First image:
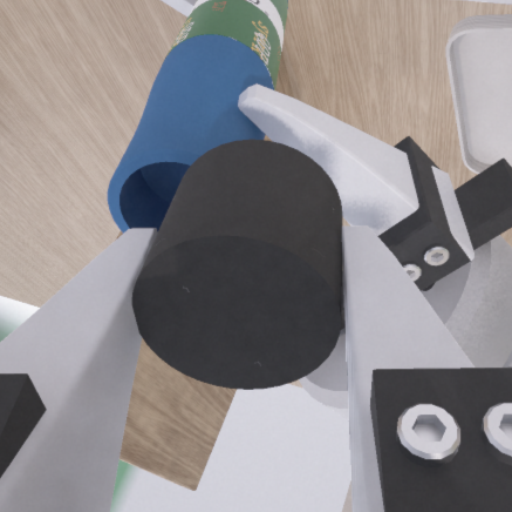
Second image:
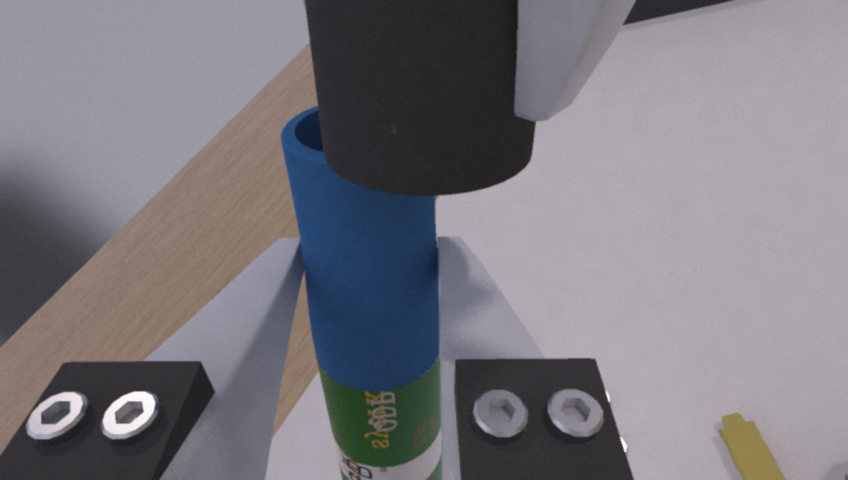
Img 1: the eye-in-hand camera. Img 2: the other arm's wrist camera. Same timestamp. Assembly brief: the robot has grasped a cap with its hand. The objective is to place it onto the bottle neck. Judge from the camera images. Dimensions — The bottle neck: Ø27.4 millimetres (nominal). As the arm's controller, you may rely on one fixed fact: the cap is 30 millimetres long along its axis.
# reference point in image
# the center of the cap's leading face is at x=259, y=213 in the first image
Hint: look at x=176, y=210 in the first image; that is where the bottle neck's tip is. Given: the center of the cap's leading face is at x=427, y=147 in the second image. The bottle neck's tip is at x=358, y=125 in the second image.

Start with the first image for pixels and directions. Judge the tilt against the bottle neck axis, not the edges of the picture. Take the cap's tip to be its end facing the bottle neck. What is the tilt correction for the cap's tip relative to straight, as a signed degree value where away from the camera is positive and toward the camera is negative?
-2°

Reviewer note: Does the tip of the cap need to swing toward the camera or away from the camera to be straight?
The tip needs to swing 2° toward the camera.

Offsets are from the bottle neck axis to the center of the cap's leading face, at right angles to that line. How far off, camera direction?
5 mm too close to the camera.

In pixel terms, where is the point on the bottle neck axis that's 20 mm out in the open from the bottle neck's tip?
x=153, y=278

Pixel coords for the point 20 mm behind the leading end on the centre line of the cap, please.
x=245, y=278

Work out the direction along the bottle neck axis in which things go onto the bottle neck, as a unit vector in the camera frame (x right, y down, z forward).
[0.01, -0.62, 0.78]

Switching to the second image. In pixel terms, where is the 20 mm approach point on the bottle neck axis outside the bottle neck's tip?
x=346, y=4

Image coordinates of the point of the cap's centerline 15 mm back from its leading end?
x=427, y=49

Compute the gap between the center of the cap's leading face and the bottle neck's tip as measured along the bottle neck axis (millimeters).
1 mm

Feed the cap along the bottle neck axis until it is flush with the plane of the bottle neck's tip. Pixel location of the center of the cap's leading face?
x=428, y=153

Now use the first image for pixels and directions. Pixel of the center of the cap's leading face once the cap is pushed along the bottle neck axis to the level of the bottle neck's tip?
x=260, y=210
